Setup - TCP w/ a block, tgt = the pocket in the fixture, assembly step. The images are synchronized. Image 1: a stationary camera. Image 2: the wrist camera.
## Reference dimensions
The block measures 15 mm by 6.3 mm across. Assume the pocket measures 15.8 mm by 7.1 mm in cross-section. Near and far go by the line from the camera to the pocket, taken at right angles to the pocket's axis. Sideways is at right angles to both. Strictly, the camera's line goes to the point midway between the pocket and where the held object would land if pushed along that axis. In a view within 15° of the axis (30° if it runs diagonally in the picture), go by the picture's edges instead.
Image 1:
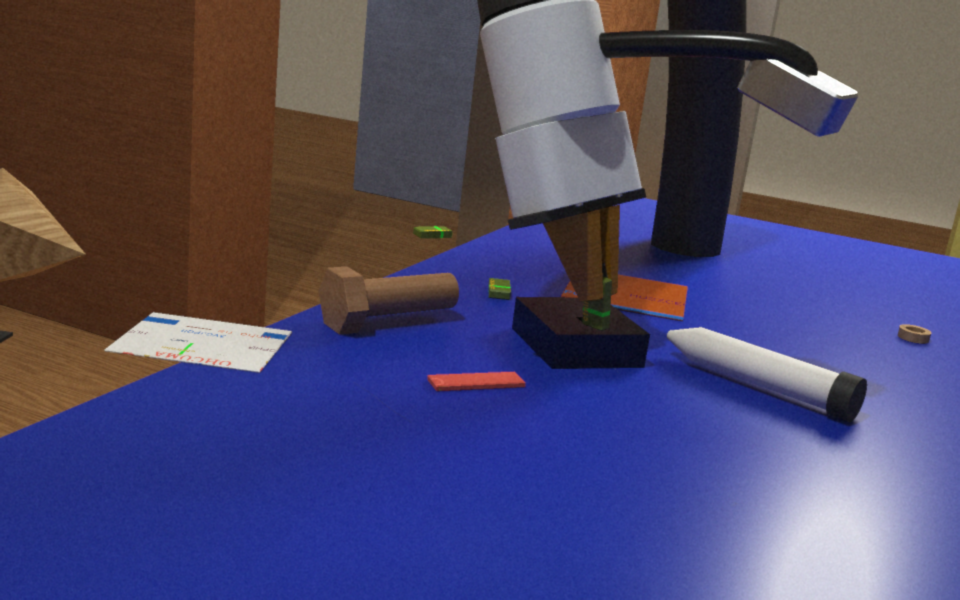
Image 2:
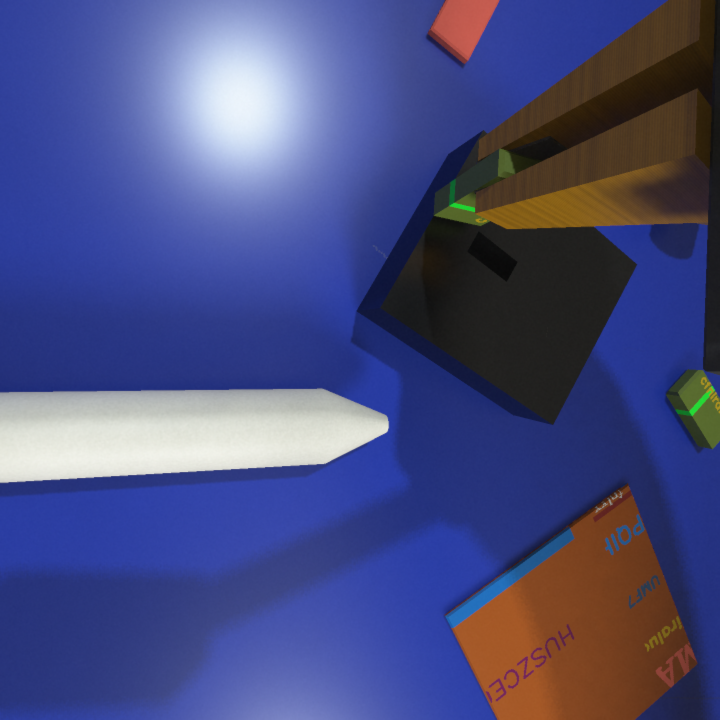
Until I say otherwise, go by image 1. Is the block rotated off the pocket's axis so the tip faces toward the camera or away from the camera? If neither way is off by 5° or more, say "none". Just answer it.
none
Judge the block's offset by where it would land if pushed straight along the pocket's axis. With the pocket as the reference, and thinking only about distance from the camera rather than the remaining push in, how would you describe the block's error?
Closer to the camera than the target
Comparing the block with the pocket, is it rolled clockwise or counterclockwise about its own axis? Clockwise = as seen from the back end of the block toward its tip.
counterclockwise
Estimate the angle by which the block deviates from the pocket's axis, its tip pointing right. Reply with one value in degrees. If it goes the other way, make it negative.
5.3
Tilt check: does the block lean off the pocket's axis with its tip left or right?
right
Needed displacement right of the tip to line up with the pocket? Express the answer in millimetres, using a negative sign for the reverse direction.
-5.8
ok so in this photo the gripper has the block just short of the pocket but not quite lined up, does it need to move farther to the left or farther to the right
farther to the left
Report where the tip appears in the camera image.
(595, 327)
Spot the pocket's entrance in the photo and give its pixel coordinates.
(586, 321)
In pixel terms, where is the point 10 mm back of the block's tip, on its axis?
(596, 310)
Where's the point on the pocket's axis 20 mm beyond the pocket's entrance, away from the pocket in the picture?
(591, 289)
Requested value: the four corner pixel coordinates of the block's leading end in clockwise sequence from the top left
(584, 324), (589, 323), (606, 329), (601, 331)
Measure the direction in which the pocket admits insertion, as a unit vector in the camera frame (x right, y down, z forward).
[-0.11, 0.95, 0.30]
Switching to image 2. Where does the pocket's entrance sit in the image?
(492, 256)
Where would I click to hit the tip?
(456, 210)
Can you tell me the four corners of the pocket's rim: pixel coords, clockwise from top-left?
(478, 231), (517, 262), (506, 282), (467, 251)
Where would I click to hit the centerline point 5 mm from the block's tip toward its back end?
(466, 205)
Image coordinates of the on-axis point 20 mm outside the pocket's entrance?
(535, 246)
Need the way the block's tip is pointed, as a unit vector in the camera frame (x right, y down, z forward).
[-0.37, 0.03, 0.93]
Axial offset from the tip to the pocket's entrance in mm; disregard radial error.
3.0 mm
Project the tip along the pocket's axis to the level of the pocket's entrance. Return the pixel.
(451, 213)
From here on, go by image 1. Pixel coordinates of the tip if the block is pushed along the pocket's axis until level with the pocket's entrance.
(594, 331)
